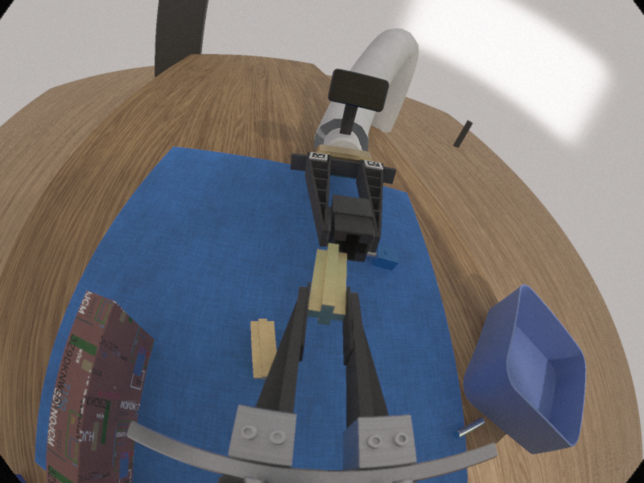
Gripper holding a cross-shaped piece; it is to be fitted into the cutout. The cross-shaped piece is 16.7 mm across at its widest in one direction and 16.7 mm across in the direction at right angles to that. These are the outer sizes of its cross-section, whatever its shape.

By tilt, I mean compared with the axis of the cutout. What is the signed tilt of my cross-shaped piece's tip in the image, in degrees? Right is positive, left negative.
3°
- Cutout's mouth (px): x=350, y=247
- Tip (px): x=331, y=254
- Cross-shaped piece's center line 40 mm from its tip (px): x=325, y=314
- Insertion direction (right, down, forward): [0.04, -0.61, 0.79]
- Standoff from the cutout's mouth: 7.0 mm
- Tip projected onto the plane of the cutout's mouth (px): x=331, y=247
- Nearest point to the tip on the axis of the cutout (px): x=351, y=255
